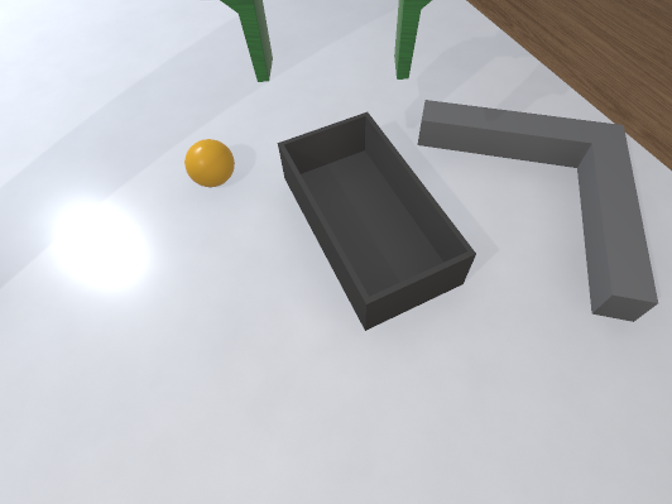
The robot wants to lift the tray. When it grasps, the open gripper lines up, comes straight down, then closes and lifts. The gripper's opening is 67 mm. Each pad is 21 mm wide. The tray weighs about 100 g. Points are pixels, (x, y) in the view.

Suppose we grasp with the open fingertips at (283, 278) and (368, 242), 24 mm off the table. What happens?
It's held firmly, and lifts cleanly.
